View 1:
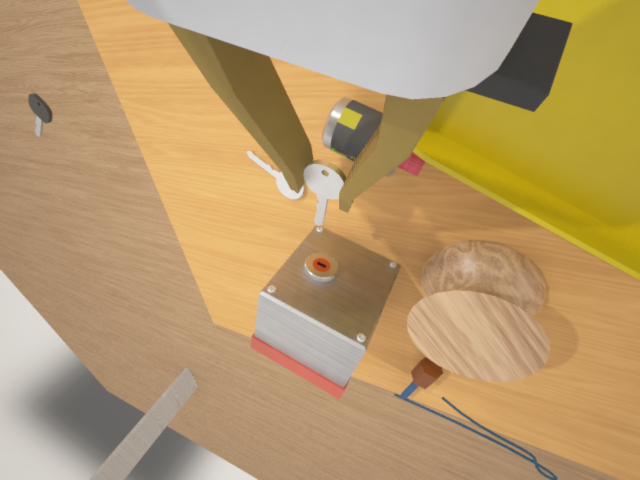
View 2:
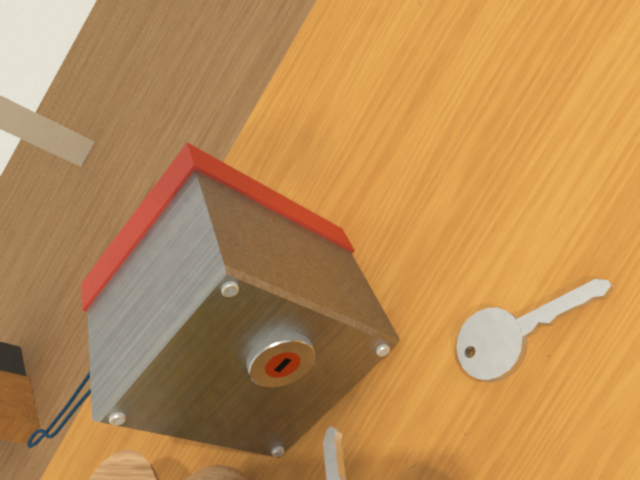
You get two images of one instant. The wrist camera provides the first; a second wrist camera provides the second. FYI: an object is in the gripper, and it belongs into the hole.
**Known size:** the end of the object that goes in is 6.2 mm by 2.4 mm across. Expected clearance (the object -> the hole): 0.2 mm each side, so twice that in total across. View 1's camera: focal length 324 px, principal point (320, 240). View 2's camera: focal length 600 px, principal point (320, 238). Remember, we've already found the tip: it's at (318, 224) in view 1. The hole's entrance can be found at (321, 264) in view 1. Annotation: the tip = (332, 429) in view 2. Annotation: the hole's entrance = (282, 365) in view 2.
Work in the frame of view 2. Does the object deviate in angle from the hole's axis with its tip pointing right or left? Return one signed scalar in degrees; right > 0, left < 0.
11
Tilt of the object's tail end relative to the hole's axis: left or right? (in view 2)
Left
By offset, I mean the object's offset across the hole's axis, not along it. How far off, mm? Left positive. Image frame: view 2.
-7.2 mm
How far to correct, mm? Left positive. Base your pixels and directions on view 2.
7.2 mm
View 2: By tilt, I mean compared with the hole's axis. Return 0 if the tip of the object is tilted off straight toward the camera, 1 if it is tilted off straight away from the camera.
1
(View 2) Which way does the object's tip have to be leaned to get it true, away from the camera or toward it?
Toward
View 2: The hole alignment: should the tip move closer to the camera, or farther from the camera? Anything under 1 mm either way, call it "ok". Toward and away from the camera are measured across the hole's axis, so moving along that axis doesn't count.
Farther
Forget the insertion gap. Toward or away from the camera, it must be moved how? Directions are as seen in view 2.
Away from the camera
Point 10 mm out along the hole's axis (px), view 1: (324, 254)
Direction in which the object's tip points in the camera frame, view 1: [-0.09, 0.50, 0.86]
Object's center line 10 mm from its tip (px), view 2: (335, 458)
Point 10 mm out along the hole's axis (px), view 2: (291, 389)
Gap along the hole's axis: 32.0 mm
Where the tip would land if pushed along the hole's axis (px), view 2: (299, 346)
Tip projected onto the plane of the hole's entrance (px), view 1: (309, 259)
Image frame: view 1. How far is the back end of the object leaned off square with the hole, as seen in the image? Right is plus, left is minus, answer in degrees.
-2°
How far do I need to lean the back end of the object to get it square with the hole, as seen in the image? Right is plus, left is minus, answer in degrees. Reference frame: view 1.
2°
